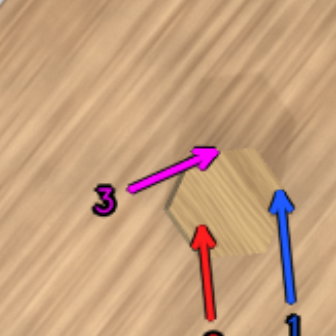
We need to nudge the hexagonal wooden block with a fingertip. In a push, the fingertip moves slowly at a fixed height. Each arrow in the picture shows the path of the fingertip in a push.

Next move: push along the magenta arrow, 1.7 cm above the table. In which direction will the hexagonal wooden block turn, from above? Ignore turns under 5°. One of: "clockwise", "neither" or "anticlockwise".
clockwise
